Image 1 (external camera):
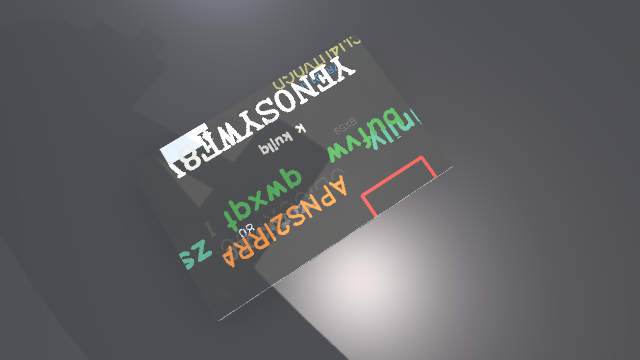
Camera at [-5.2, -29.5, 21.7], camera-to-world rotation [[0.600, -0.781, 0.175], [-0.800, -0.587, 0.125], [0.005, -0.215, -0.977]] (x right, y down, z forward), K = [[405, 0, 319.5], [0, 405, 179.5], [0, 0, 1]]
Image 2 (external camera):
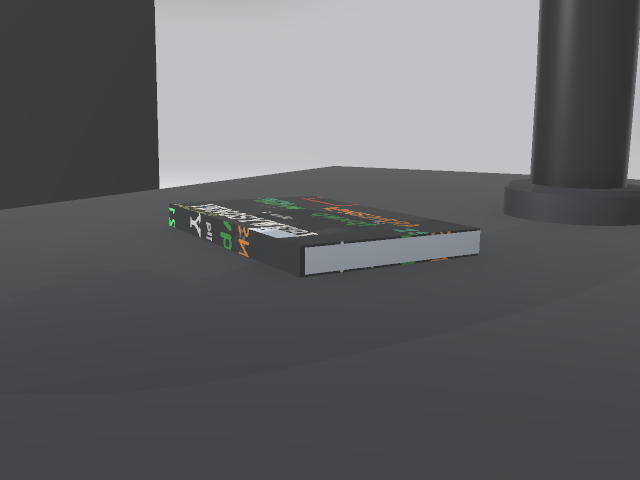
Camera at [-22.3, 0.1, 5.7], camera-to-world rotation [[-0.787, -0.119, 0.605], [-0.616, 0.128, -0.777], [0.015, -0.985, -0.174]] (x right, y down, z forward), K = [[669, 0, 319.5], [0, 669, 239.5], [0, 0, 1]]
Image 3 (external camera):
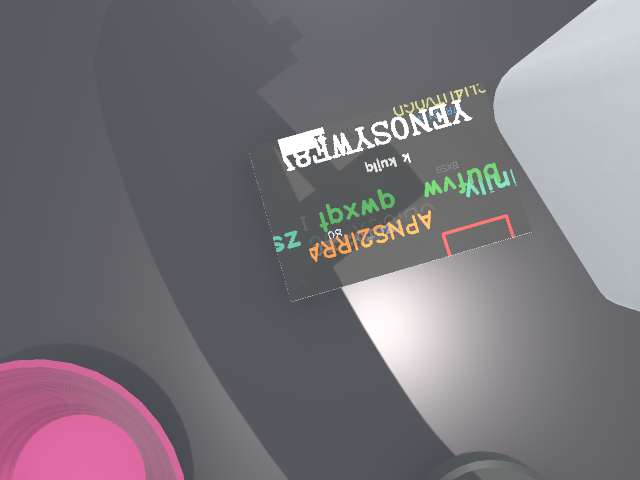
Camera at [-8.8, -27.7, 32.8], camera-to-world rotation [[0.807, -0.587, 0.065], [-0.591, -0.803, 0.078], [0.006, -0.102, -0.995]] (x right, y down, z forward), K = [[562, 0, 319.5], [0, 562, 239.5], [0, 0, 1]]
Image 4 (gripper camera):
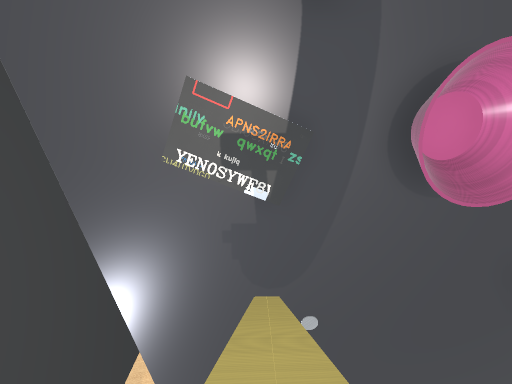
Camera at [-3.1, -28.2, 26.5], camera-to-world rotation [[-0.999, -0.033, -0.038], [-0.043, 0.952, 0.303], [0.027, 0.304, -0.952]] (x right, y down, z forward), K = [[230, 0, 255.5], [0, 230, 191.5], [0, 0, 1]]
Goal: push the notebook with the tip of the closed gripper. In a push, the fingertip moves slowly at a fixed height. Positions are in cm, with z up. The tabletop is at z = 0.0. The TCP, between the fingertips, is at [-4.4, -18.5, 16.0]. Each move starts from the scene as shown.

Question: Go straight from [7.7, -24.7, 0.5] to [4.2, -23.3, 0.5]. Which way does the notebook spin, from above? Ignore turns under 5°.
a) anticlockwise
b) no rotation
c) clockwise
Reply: a

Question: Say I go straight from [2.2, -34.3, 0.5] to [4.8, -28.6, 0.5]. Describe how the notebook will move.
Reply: It slides, and turns counterclockwise by about 20° (seen from above).

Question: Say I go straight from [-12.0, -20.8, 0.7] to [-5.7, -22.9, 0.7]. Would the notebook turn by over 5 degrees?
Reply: No

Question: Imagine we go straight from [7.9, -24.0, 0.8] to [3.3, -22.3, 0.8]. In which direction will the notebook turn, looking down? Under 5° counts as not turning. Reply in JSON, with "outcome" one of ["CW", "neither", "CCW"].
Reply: {"outcome": "CCW"}

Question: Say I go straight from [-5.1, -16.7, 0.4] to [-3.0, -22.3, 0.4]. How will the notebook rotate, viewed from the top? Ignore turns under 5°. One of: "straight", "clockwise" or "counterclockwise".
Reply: counterclockwise

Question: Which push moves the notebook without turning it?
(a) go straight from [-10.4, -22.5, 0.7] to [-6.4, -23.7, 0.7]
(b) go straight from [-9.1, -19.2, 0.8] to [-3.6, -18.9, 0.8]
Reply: (a)
